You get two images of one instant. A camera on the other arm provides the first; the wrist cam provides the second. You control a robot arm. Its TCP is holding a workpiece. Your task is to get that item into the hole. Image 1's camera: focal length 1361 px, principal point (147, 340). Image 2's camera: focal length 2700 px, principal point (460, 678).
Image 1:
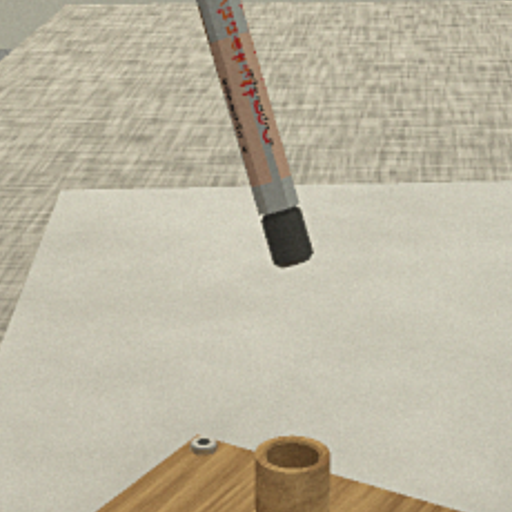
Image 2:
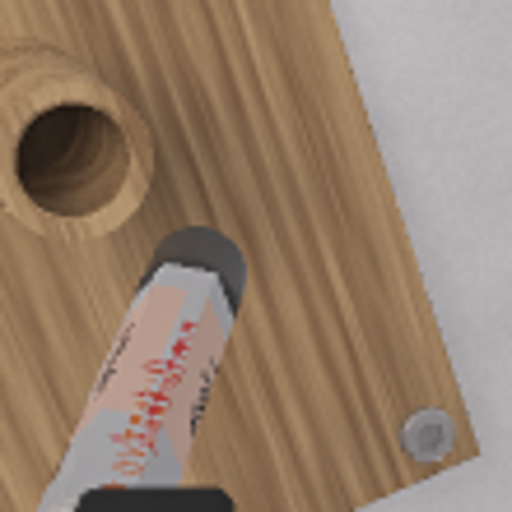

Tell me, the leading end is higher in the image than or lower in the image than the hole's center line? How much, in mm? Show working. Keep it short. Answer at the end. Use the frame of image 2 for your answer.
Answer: Leading end at (199, 270), hole at (74, 162)
Gap along the axis ≈ 41.3 mm
Pushed straight in, it lands at (84, 164)
Its miss has a component of 2.9 px toward the bottom of the picture
Scale that way ≈ 10.56 px/mm
Offset = 2.9 / 10.56 = 0.3 mm
=> lower, 0.3 mm
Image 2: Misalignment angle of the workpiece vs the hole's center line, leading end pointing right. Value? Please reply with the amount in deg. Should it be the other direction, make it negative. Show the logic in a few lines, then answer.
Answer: Leading end at (199, 270)
30 mm back along its center line: (150, 393)
If it were straight, that would be at (310, 371)
The difference has a component of 153.1 px left
At about 13.77 px/mm, that's 153.1 / 13.77 = 11.1 mm
Its tail end leans asin(11.1 / 30) = 22° that way, so its leading end points right
=> 22
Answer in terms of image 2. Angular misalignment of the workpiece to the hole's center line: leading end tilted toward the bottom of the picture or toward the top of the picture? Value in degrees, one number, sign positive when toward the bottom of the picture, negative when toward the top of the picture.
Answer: -2
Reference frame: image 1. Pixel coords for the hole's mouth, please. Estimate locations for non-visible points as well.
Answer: (292, 453)
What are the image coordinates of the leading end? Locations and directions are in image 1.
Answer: (294, 263)
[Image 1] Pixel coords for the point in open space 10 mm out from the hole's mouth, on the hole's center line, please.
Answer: (292, 409)
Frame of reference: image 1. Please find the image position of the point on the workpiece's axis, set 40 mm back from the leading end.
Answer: (234, 55)
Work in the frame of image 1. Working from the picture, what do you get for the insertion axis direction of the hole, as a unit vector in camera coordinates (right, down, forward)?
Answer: [0.04, 0.91, 0.42]
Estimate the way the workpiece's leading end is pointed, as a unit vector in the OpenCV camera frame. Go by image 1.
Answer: [0.29, 0.95, 0.13]
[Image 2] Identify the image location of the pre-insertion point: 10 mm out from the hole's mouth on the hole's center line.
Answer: (98, 184)
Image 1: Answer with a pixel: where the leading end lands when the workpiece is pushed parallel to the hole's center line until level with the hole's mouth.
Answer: (294, 456)
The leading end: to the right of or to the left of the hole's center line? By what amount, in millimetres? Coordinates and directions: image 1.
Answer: right, 0.4 mm
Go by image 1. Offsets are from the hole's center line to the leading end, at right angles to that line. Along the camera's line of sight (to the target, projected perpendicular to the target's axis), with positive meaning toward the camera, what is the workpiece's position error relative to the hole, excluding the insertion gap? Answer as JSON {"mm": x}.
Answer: {"mm": 0.9}
